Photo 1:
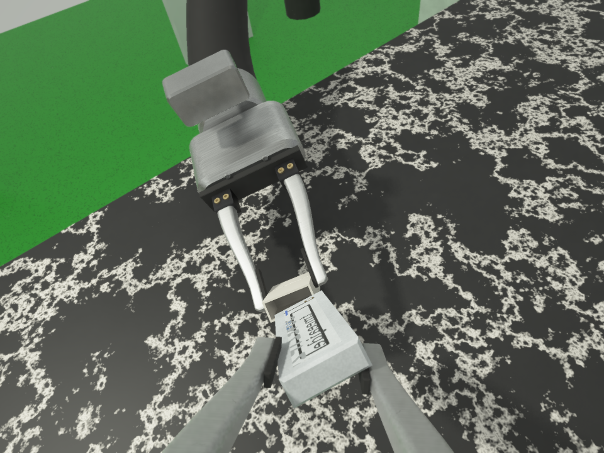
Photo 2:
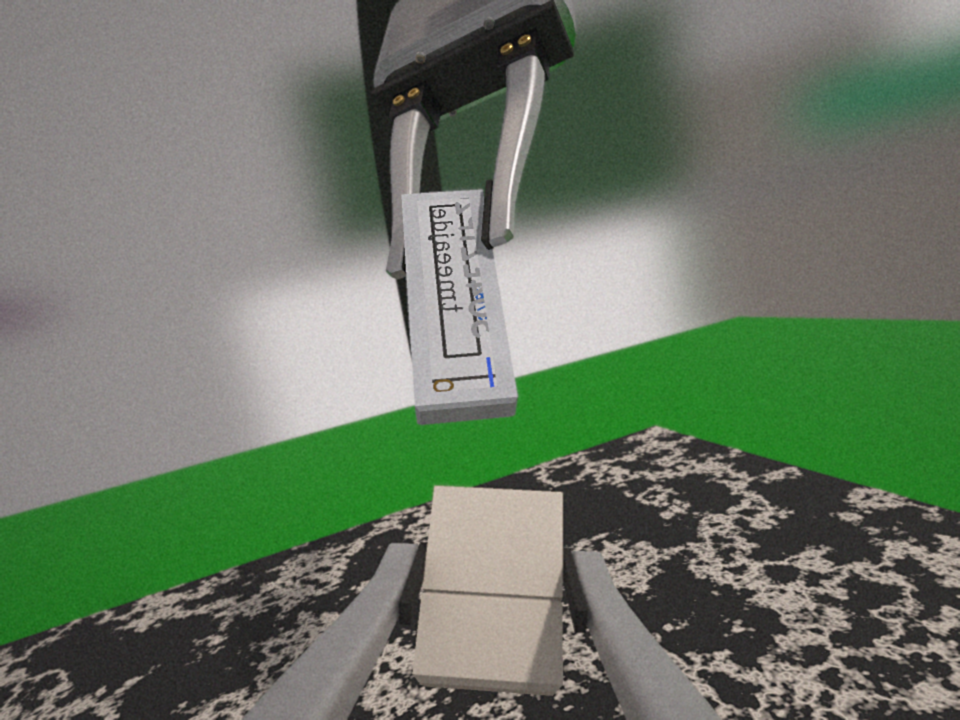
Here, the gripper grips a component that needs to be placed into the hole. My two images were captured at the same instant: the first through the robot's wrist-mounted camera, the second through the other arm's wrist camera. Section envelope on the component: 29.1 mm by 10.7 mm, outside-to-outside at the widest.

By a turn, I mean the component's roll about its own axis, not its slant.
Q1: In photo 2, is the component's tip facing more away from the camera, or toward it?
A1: Toward
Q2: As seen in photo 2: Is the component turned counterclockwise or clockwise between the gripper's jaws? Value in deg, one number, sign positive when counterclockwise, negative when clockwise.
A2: -29
